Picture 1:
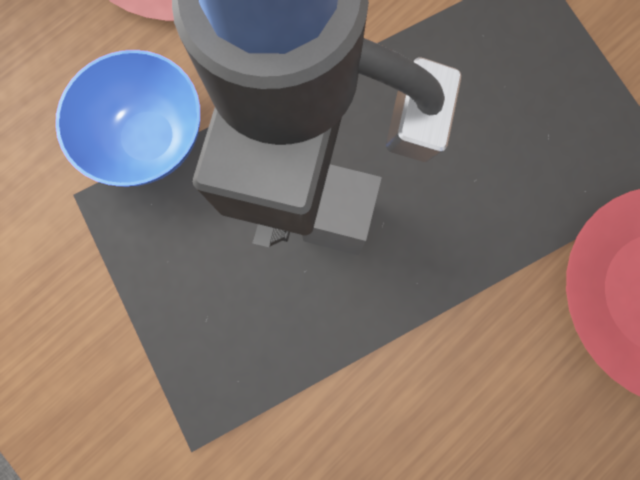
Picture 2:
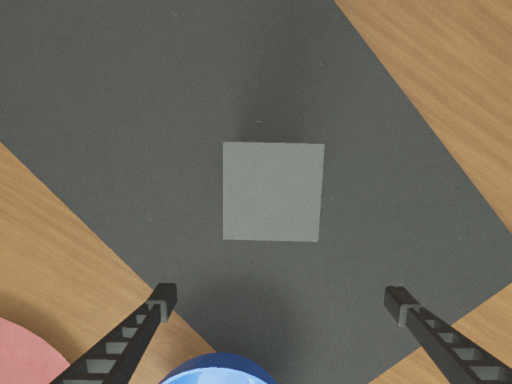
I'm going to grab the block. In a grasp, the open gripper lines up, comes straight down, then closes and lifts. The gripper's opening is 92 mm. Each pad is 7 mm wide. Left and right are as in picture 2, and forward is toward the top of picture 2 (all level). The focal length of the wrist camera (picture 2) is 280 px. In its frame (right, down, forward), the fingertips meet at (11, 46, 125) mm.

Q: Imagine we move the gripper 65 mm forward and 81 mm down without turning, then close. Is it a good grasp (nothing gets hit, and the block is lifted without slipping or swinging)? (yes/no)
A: yes

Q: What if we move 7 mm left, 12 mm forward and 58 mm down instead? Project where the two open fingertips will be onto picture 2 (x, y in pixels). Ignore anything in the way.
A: (191, 227) and (335, 229)

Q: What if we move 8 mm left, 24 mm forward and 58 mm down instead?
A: (188, 209) and (334, 211)

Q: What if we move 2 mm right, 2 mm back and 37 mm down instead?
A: (199, 262) and (359, 264)

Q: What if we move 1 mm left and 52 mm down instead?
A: (199, 248) and (346, 250)
